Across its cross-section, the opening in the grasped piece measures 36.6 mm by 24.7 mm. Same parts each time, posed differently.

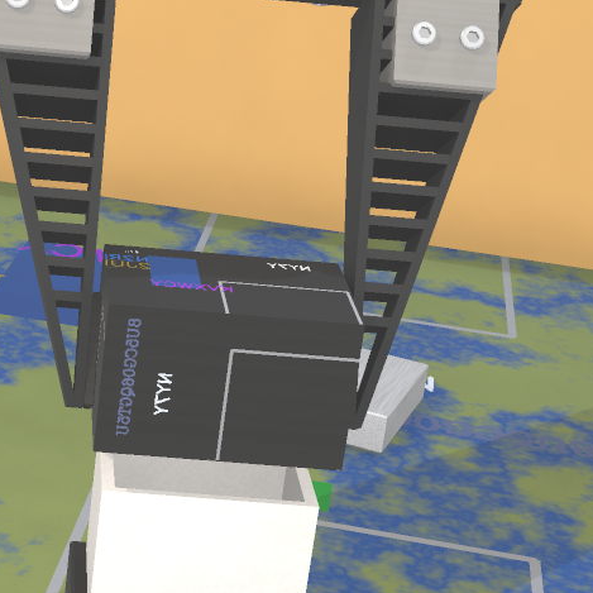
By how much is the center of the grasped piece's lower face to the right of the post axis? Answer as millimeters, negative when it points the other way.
0.0
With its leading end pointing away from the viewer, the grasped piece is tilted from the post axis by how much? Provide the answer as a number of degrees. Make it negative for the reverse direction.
0
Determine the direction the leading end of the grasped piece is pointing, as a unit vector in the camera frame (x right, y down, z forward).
[-0.09, 0.93, 0.35]

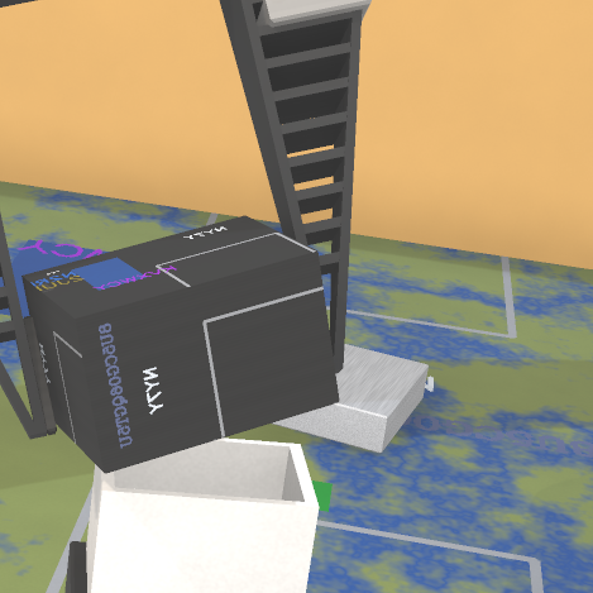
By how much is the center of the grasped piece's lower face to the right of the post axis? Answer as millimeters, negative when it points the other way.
-3.4
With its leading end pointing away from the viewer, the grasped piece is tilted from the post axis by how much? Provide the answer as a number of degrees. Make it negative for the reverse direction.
-1
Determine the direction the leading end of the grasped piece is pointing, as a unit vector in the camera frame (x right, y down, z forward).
[0.17, 0.94, 0.30]

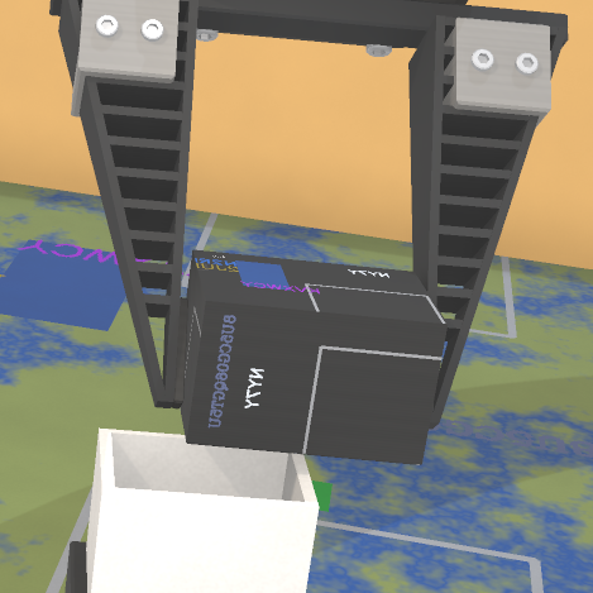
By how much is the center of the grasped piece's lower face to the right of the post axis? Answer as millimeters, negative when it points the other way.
+13.7
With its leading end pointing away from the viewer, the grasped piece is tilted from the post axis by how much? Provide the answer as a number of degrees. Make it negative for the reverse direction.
-2
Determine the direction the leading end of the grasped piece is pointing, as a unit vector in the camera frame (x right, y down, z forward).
[-0.11, 0.94, 0.31]

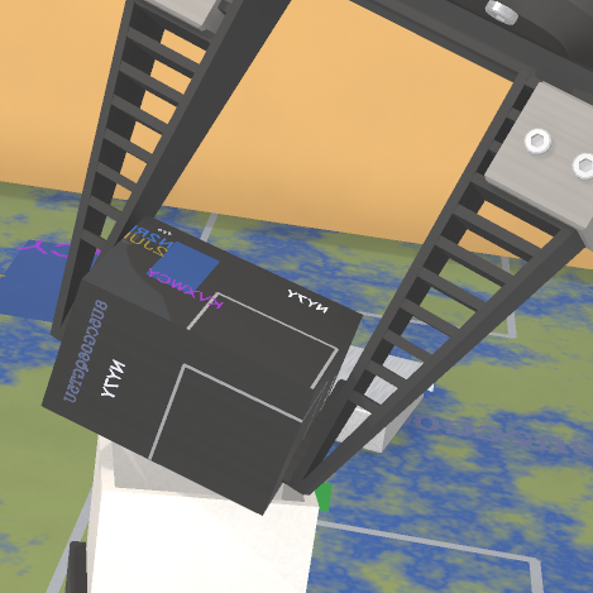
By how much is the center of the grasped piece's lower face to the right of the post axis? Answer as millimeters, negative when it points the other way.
-5.1
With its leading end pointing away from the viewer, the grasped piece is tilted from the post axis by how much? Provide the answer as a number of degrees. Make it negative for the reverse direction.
+10
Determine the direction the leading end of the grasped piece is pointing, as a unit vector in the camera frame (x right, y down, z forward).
[-0.27, 0.82, 0.51]

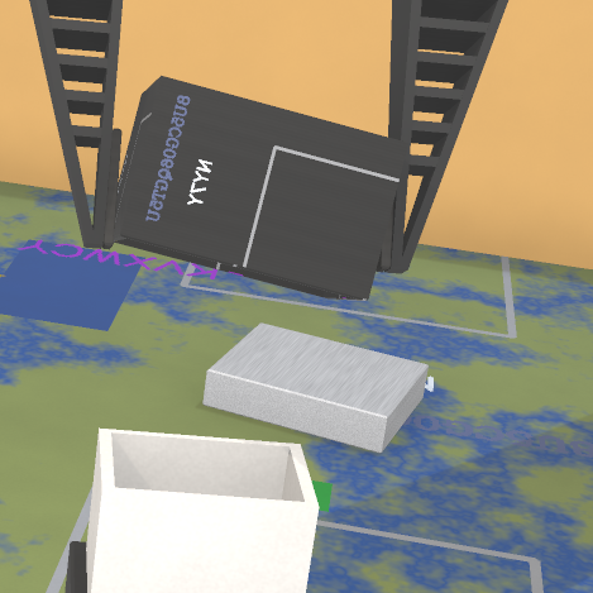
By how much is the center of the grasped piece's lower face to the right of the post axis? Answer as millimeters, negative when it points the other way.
-0.2
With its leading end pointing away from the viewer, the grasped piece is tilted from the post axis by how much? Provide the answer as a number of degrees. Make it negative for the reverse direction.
-22
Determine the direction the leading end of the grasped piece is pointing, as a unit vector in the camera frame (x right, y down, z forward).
[-0.25, 0.97, -0.02]

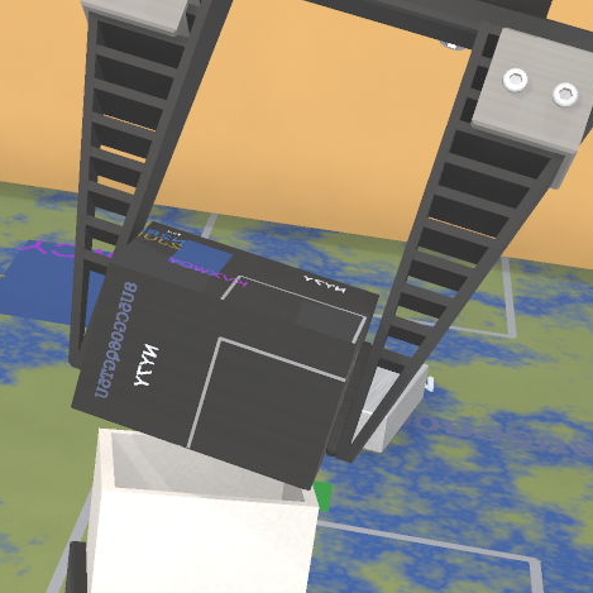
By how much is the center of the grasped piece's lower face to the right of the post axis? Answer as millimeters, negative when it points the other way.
-0.6
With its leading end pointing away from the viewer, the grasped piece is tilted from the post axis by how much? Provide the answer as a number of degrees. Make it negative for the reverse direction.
-2
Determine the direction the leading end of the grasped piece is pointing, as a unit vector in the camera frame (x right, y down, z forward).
[-0.24, 0.91, 0.33]

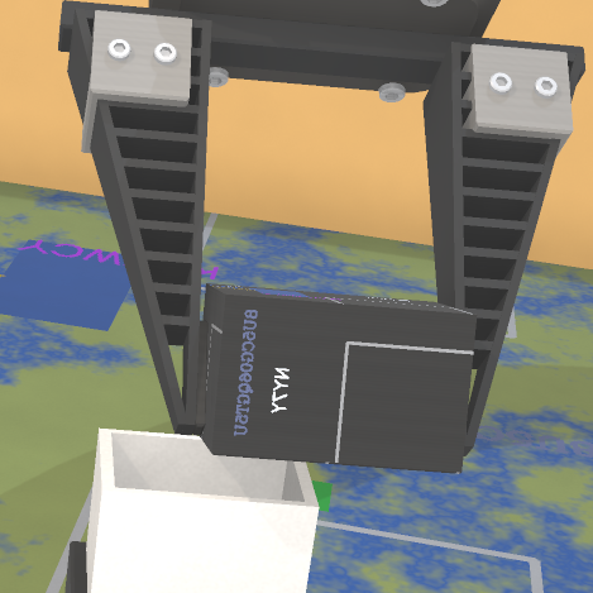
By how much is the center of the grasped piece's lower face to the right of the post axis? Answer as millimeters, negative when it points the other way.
+18.4
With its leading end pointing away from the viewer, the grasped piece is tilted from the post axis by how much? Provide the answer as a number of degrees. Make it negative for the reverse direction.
-17
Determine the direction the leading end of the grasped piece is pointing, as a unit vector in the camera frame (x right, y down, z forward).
[-0.08, 0.99, 0.06]

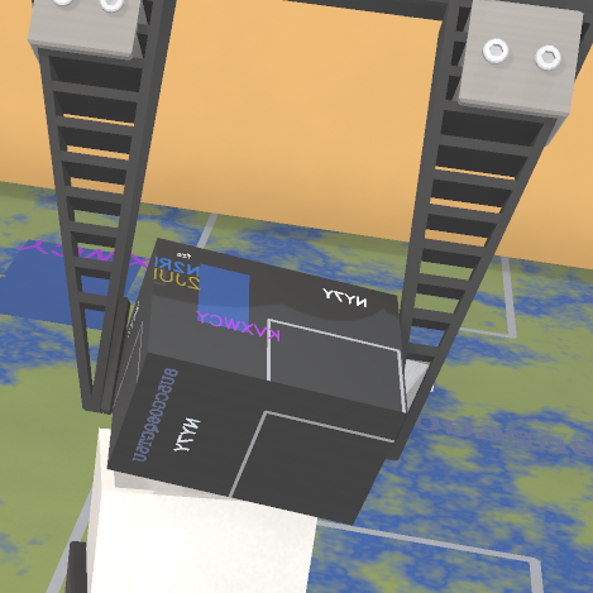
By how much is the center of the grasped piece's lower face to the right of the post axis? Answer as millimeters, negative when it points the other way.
+3.6
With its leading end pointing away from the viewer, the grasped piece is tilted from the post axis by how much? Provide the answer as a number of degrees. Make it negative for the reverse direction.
+18
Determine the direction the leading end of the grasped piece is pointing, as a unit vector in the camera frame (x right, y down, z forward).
[-0.23, 0.75, 0.62]
